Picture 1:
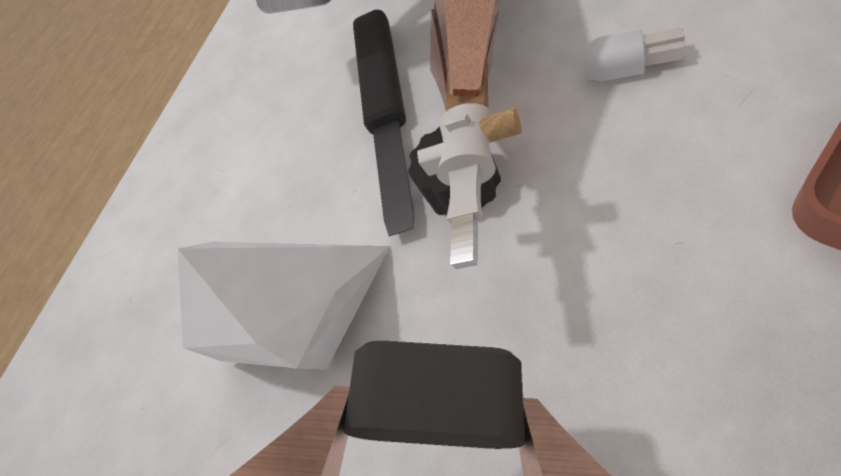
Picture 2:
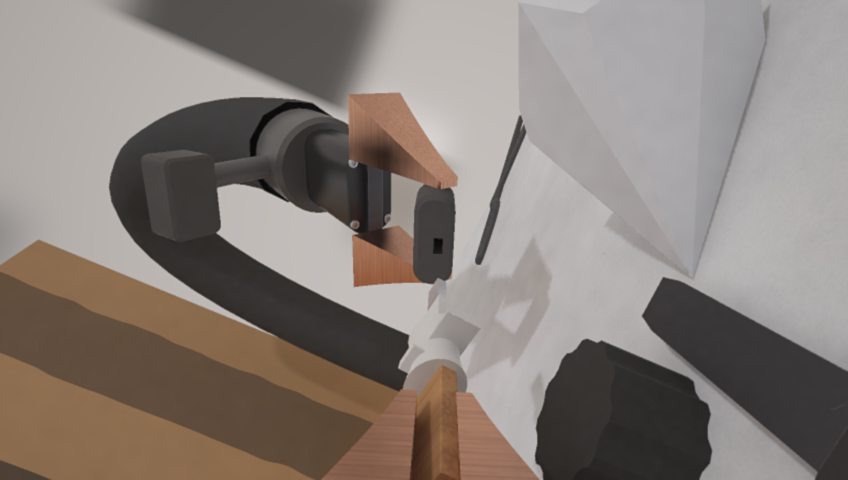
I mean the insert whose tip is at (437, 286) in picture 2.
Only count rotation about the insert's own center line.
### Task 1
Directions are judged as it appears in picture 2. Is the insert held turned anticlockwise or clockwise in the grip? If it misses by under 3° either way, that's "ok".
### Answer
Clockwise
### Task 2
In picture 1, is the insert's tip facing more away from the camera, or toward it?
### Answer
Toward
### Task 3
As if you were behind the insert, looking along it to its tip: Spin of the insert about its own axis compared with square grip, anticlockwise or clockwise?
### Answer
Clockwise
